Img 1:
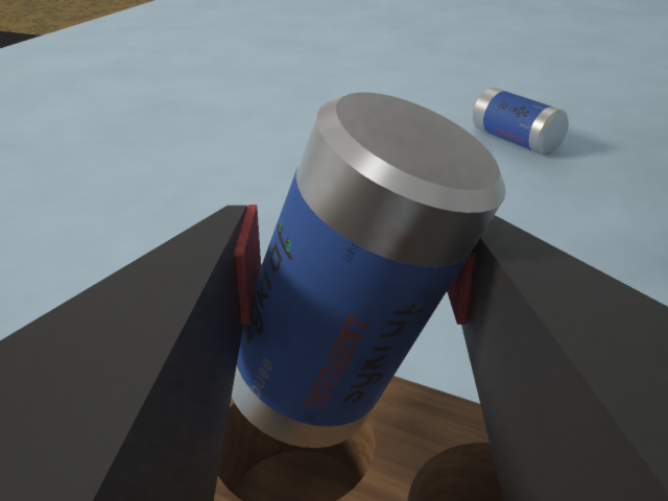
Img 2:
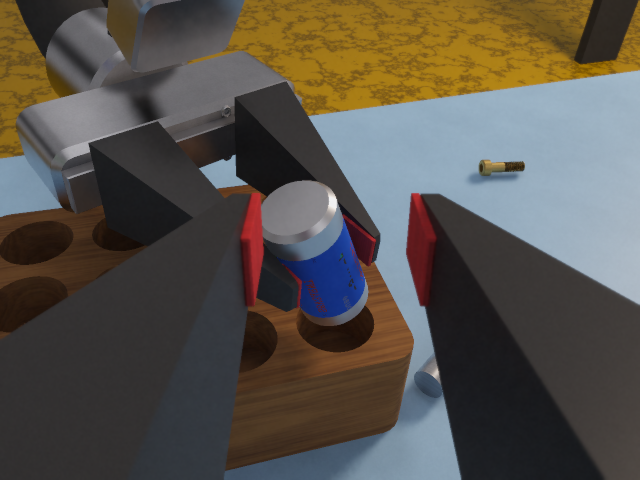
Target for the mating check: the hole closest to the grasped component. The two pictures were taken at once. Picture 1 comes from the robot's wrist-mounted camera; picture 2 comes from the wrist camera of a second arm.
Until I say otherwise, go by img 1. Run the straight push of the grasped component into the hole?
Not yet. Swing the grasped component's upper end 19 degrees left and 6 degrees away from the camera, pivoting on its lower end. Then push it straight in.
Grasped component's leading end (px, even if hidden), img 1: [296, 387]
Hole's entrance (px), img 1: [293, 438]
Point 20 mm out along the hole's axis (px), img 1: [289, 367]
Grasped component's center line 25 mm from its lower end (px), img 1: [342, 294]
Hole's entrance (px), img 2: [335, 321]
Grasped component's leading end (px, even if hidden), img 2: [334, 298]
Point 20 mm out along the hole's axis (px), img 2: [337, 287]
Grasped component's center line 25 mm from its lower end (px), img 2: [318, 261]
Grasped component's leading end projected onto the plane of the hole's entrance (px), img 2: [333, 322]
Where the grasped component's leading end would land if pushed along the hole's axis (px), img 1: [299, 438]

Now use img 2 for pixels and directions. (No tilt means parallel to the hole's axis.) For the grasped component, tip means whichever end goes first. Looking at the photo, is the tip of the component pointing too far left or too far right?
It's pointing too far right.
